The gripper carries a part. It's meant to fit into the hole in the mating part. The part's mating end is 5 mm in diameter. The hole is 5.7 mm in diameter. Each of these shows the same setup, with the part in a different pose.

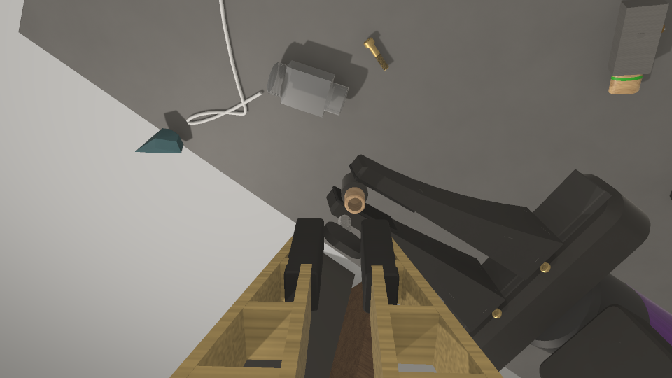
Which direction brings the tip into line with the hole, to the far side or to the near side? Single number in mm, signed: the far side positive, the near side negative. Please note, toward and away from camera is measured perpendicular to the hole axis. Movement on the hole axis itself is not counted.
-4.1
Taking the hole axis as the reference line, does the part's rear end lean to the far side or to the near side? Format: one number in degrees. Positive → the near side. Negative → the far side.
0
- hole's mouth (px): [355, 204]

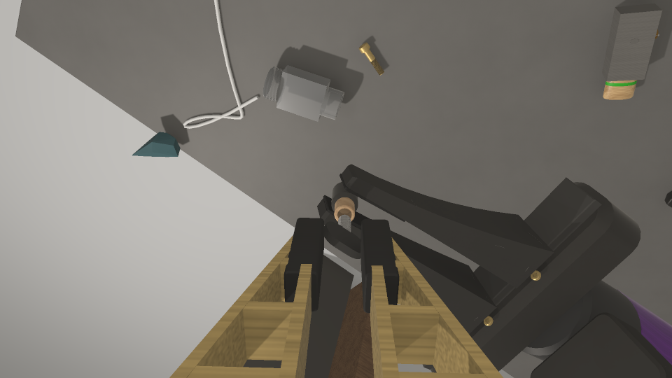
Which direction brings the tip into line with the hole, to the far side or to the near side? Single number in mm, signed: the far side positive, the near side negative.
0.0
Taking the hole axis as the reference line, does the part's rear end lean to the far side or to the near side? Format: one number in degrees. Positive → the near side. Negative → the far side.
0
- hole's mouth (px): [344, 214]

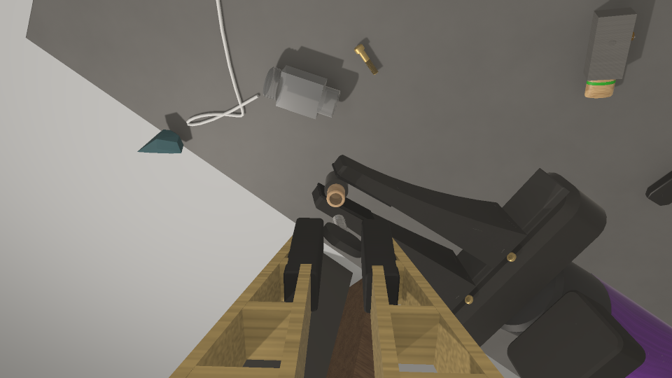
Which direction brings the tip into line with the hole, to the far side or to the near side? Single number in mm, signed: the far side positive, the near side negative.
2.9
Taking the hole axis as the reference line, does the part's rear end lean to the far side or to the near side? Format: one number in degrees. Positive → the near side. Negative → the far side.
0
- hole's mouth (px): [335, 199]

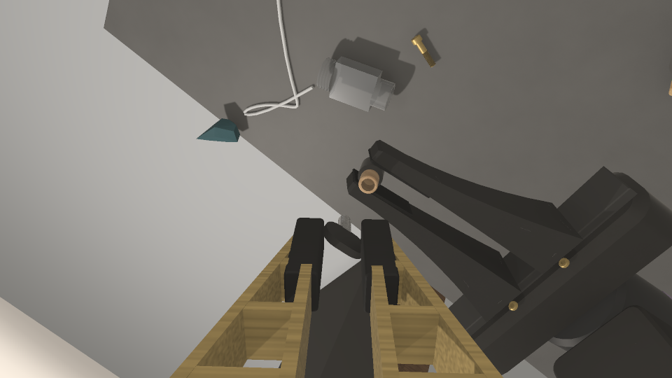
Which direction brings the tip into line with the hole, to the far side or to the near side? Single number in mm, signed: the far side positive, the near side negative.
-8.3
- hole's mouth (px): [368, 184]

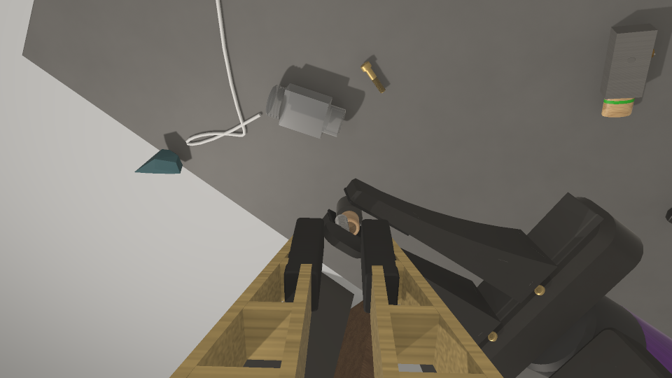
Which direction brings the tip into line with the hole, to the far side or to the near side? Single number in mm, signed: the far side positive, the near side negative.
5.5
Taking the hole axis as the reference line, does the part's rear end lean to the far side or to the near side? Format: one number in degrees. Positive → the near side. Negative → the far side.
-3
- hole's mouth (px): [349, 228]

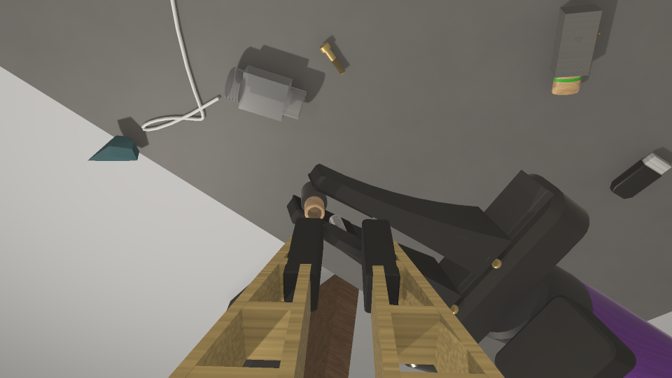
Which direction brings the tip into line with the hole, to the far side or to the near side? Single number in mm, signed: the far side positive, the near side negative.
0.9
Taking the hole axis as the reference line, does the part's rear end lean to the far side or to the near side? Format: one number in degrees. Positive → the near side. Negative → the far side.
-1
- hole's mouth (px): [314, 213]
